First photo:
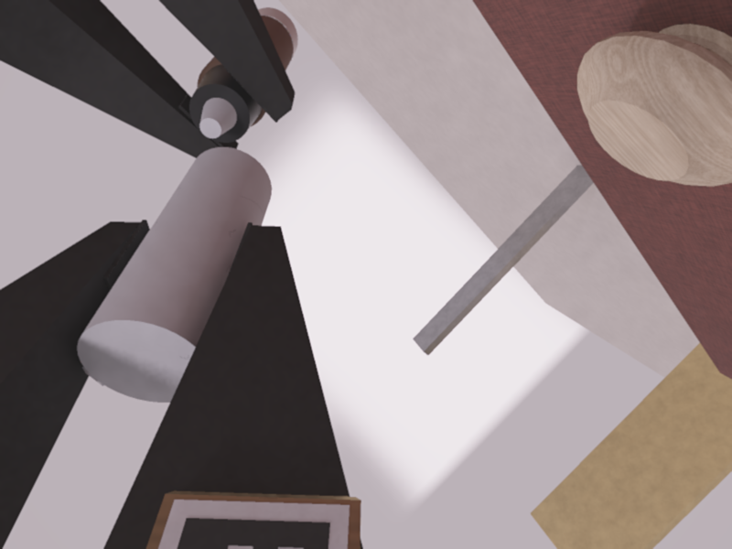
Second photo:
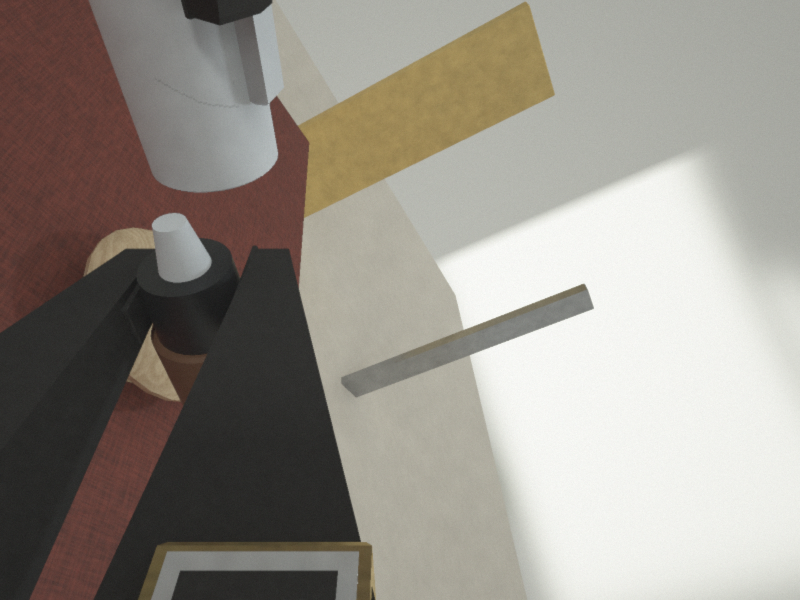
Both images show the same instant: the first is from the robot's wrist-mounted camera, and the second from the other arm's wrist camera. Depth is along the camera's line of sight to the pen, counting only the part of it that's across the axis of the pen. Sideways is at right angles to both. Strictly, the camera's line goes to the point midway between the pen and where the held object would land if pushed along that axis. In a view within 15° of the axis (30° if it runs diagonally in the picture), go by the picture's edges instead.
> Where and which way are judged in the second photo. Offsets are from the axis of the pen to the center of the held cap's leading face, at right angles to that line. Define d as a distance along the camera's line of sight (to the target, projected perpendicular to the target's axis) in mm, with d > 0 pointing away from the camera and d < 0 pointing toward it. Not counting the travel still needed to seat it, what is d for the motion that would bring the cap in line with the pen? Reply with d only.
-8.3
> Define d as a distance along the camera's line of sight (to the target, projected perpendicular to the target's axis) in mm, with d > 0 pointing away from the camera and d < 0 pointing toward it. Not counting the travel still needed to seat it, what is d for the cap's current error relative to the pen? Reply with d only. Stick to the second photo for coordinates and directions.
8.3
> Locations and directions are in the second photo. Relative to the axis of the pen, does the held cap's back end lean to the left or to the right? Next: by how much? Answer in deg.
0 deg
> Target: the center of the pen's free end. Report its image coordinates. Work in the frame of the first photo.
(210, 128)
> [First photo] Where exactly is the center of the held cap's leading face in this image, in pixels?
(231, 184)
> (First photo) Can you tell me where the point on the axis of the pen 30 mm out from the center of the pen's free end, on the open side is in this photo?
(160, 203)
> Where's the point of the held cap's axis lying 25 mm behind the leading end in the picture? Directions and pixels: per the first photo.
(198, 253)
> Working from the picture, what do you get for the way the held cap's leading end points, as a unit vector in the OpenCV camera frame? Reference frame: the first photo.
[0.02, -0.64, 0.76]
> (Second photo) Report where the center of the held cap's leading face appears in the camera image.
(216, 160)
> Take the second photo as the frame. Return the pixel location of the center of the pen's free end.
(169, 222)
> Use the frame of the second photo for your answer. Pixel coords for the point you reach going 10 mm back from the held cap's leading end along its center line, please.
(198, 93)
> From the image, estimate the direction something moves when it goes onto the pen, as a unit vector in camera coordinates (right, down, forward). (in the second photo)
[0.00, 0.72, 0.69]
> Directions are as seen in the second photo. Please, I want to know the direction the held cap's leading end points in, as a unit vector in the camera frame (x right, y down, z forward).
[0.00, 0.72, 0.69]
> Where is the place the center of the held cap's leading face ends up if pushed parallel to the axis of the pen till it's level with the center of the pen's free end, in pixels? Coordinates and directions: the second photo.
(221, 179)
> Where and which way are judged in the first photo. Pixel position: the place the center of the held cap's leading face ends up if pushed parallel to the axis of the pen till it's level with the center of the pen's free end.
(235, 177)
